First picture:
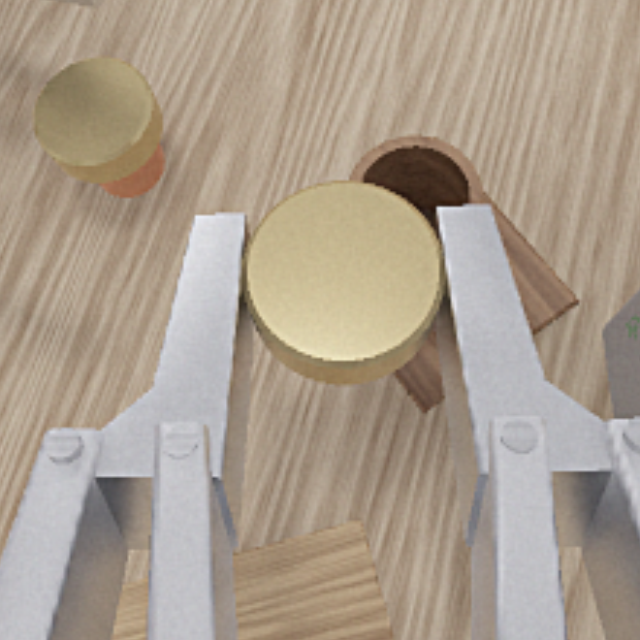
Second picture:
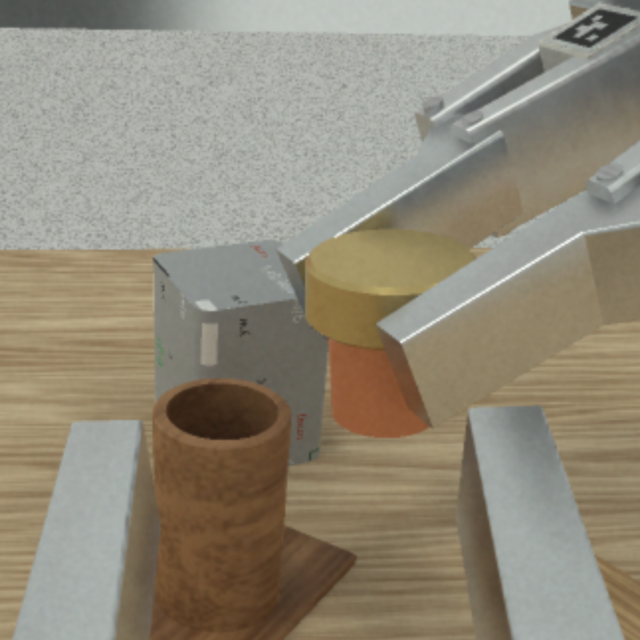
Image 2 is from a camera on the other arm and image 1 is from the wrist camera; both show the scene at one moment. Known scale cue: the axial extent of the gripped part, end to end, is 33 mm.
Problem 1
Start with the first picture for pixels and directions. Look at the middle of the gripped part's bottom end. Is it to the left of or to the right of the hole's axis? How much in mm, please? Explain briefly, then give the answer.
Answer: Leading end at [343, 331], hole at [413, 195]
Gap along the axis ≈ 2.2 mm
Pushed straight in, it lands at [344, 334]
Its miss has a component of 75.2 px left
Scale that way ≈ 4.95 px/mm
Offset = 75.2 / 4.95 = 15.2 mm
=> Left, 15.2 mm
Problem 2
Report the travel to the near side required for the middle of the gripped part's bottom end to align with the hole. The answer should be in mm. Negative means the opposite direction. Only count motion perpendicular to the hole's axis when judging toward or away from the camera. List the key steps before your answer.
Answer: The first picture: leading end at [343, 331], hole at [413, 195]
The second picture: leading end at [384, 412], hole at [222, 410]
Let g be the gap along the axis, d the offset away from the first picture's camera, and s the offset to the right in the first picture
s ≈ -15.2 mm
In the first picture it looks -27.0 mm out along the axis: 0.41 g + 0.9 d + 0.1 s = -27.0
In the second picture it looks 0.6 mm out along the axis: 0.86 g - 0.2 d + 0.46 s = 0.6
Solving: g = 2.0 mm, d = -29.2 mm
=> -29.2
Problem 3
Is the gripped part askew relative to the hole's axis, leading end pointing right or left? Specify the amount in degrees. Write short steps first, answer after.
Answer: Leading end at [343, 331]
30 mm back along its center line: [342, 274]
If it were straight, that would be at [333, 283]
The difference has a component of 9.8 px right
At about 6.23 px/mm, that's 9.8 / 6.23 = 1.6 mm
Its back end leans asin(1.6 / 30) = 3° that way, so its leading end points left
=> Left, 3°
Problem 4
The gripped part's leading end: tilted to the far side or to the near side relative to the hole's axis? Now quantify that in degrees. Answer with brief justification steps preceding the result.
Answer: Leading end at [343, 331]
30 mm back along its center line: [342, 274]
If it were straight, that would be at [333, 283]
The difference has a component of 8.6 px to the far side
At about 5.91 px/mm, that's 8.6 / 5.91 = 1.5 mm
Its back end leans asin(1.5 / 30) = 3° that way, so its leading end points to the near side
=> Near side, 3°
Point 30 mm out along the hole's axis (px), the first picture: [418, 123]
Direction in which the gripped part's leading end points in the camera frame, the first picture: [0.07, 0.37, 0.93]
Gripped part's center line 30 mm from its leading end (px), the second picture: [390, 271]
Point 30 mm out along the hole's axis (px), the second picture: [226, 273]
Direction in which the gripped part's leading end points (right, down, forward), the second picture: [0.03, 0.84, 0.55]
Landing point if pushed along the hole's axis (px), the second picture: [382, 421]
